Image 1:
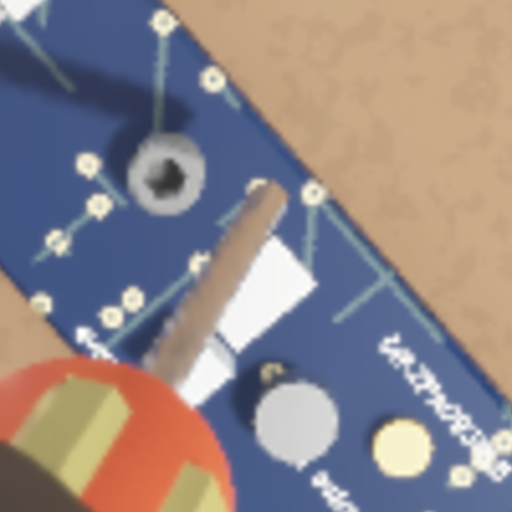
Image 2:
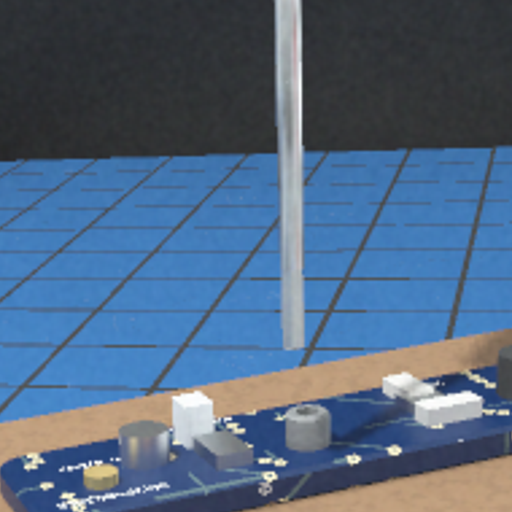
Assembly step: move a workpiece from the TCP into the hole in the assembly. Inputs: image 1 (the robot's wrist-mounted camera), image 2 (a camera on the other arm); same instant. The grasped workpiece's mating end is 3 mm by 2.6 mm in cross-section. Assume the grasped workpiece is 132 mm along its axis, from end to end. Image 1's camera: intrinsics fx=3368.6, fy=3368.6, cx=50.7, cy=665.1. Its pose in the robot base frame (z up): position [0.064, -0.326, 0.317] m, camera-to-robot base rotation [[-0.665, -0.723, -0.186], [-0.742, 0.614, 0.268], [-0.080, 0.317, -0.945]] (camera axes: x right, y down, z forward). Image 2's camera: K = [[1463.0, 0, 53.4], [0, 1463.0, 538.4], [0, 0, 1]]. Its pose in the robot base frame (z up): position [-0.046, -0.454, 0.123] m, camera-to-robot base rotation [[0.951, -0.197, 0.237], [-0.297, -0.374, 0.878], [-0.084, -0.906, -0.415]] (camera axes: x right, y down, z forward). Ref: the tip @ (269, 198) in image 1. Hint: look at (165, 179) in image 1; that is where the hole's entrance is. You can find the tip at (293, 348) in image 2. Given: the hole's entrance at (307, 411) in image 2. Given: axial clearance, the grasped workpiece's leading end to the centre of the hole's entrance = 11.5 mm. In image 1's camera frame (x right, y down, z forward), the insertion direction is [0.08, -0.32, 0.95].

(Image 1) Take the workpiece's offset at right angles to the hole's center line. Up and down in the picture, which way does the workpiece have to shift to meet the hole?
Down
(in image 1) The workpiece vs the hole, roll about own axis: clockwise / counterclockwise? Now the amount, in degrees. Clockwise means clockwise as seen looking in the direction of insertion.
Can't tell exactly from this view: somewhere between 24 degrees clockwise and 8 degrees counterclockwise. A closer look or another angle would help.
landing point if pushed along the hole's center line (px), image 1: (271, 171)
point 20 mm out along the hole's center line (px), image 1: (152, 228)
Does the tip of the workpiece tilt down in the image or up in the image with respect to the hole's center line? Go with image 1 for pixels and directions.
up
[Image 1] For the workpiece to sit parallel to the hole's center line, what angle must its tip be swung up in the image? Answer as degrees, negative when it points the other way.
-2
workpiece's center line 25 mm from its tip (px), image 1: (220, 278)
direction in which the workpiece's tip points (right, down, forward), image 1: [0.19, -0.34, 0.92]
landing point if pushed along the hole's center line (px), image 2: (295, 433)
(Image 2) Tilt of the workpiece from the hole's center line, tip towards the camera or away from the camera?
towards
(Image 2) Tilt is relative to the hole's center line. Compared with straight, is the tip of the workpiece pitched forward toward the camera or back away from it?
The tip is pitched forward toward the camera.
